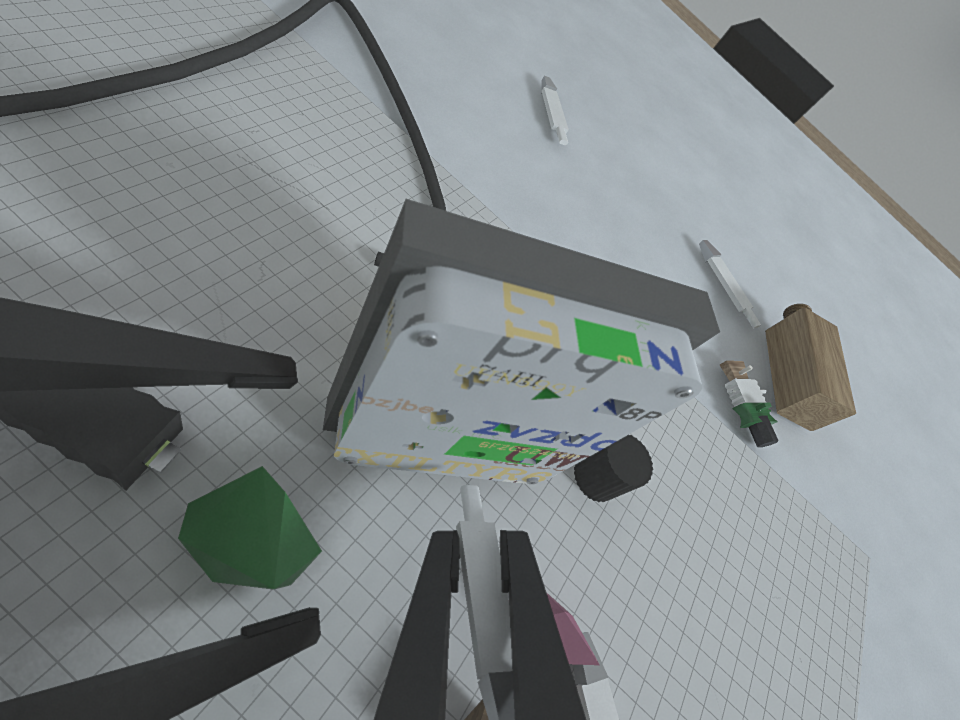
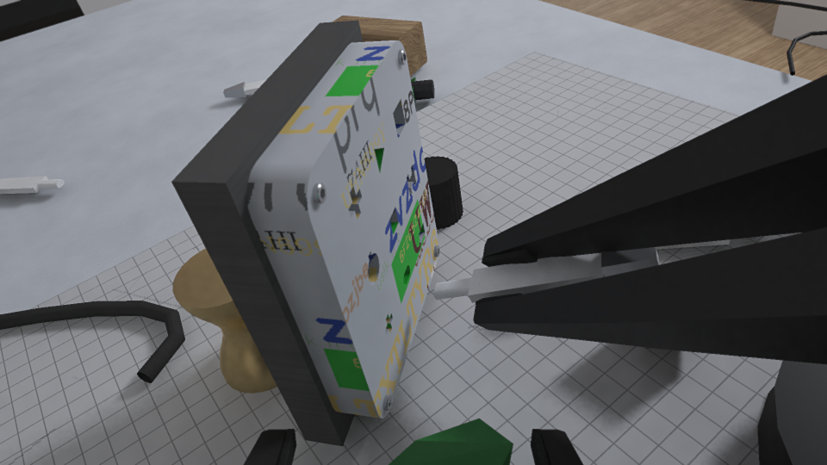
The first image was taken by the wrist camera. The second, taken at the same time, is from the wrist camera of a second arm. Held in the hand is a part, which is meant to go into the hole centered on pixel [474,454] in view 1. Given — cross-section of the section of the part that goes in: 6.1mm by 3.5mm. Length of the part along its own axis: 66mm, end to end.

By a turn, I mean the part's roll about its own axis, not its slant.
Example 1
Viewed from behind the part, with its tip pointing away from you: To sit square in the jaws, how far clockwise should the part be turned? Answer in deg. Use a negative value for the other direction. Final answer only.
-22.0
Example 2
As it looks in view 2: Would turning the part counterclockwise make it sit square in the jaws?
Yes
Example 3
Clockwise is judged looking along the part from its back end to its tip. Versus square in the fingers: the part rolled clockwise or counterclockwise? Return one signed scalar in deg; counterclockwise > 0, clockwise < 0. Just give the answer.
-22.0
